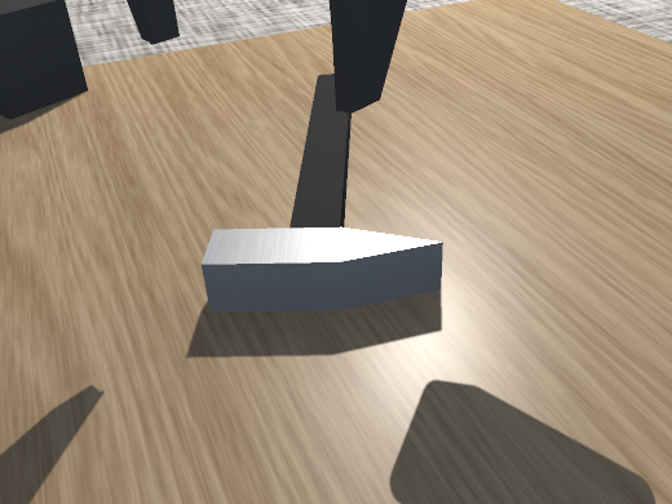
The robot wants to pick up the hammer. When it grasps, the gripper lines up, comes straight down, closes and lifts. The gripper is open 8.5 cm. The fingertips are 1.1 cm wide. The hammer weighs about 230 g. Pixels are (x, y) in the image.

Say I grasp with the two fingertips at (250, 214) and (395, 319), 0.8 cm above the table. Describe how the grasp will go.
It's held firmly, and lifts cleanly.
